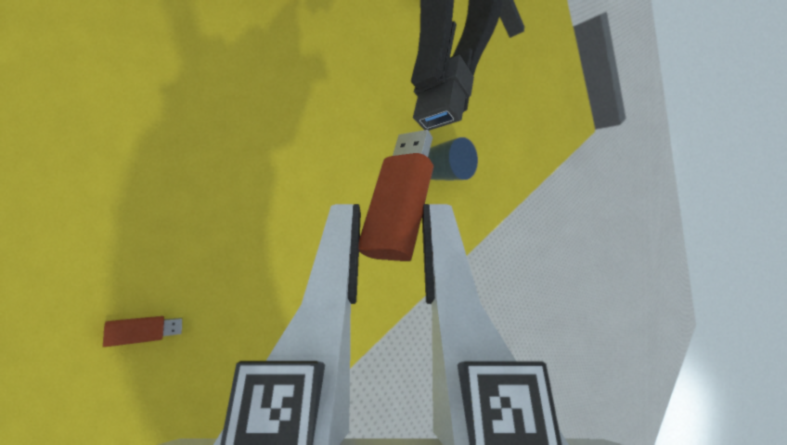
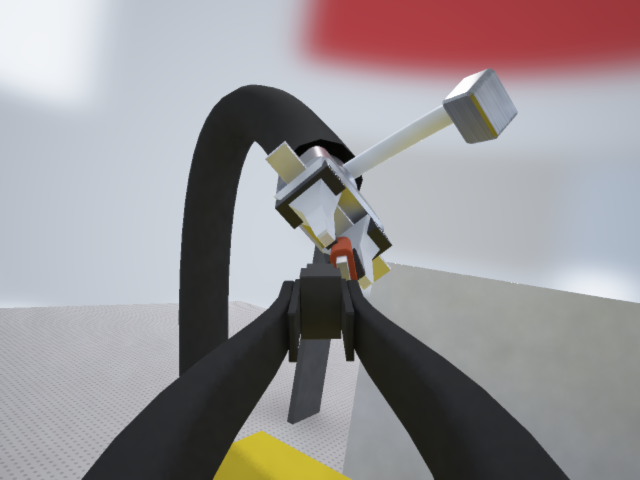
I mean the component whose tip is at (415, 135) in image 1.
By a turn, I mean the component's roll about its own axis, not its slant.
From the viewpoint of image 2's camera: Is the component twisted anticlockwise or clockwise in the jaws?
Clockwise

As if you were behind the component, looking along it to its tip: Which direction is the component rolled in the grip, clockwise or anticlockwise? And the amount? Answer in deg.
Anticlockwise, 29°

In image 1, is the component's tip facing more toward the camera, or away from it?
Away

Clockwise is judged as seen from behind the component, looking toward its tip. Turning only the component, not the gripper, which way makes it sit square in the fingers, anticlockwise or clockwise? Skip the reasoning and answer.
Clockwise
